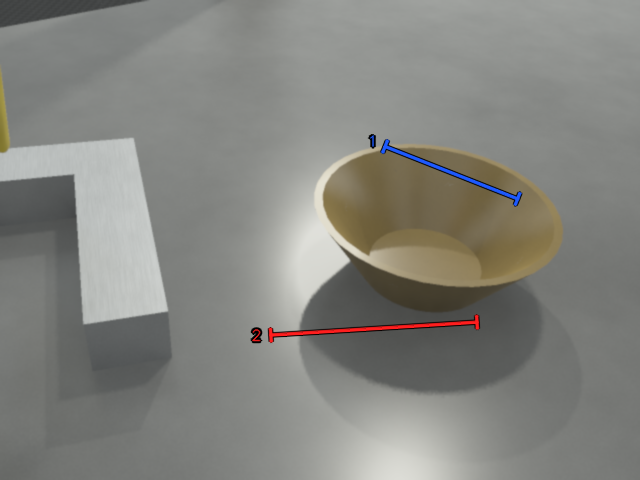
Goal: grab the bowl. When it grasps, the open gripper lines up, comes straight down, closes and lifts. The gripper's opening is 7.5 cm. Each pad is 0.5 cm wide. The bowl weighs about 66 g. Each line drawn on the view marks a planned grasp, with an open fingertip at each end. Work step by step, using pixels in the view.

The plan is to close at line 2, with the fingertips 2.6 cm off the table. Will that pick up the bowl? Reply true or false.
Open fingertips: [270, 335] and [477, 322]
Way in: clear.
Between the pads: nothing. They close 0.7 cm to the side of it.
Answer: false
